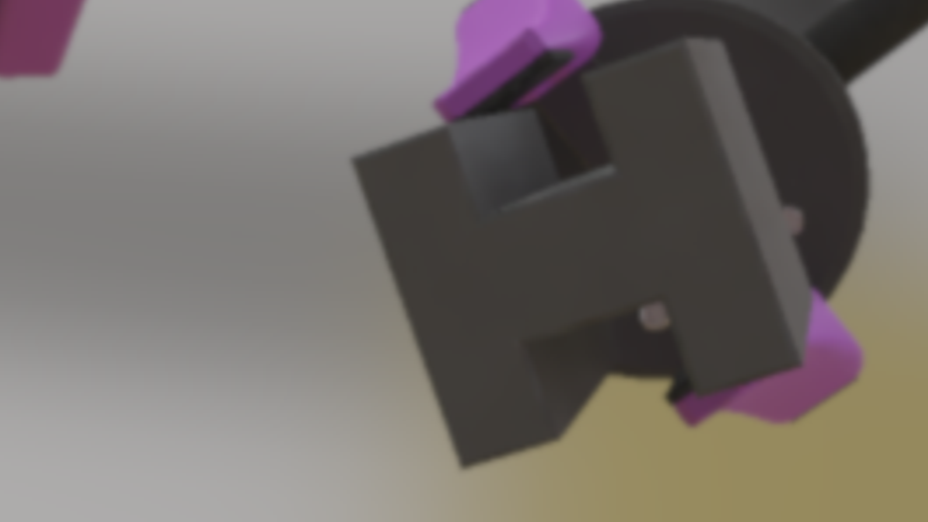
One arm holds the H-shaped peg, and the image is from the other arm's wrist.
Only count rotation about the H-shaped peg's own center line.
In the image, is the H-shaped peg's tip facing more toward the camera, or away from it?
Toward
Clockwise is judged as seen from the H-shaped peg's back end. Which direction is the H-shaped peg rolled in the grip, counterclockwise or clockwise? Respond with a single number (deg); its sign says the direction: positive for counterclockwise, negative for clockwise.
+18
